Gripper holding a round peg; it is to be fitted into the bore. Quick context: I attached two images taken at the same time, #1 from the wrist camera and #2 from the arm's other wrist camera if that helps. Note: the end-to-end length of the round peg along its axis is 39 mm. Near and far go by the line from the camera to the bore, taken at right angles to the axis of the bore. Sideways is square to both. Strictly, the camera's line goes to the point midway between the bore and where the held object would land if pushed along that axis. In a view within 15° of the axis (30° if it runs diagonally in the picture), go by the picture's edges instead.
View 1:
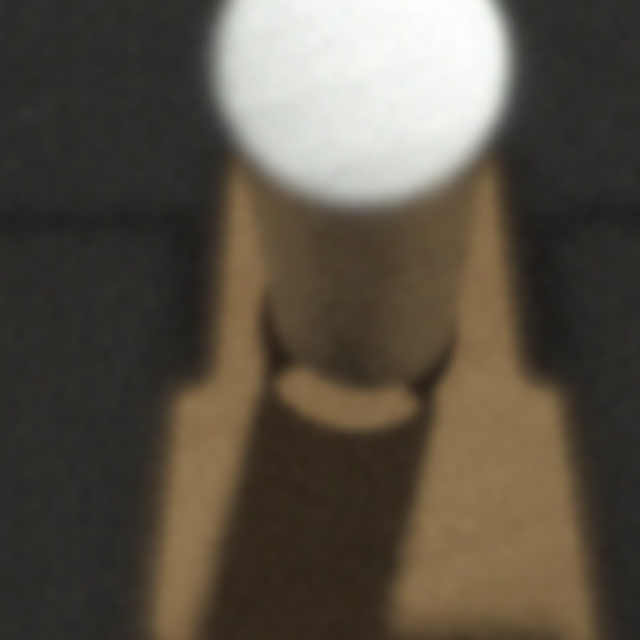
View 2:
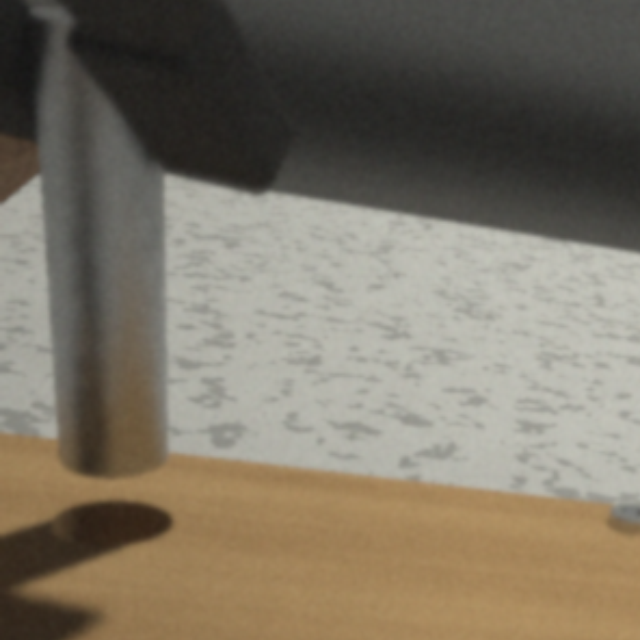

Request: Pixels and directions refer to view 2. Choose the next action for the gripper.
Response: Swing the round peg's top 3 degrees to the right and 6 degrees away from the viewer, pivoting on its tip. Move the round peg 1.0 mm away from the viewer. Then guide it straight in.
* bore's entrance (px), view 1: [357, 325]
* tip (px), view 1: [365, 296]
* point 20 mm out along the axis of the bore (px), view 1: [342, 192]
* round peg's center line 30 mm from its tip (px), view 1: [361, 135]
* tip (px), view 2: [115, 455]
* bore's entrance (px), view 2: [113, 522]
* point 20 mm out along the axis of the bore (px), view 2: [116, 325]
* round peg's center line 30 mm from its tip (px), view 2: [102, 137]
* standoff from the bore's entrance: 7.5 mm
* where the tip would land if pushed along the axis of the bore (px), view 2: [113, 526]
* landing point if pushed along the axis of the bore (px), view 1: [369, 340]
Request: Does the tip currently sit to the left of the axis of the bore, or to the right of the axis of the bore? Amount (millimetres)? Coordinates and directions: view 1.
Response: right, 0.5 mm
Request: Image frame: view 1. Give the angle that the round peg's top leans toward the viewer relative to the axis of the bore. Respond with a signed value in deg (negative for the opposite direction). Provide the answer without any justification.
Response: 7
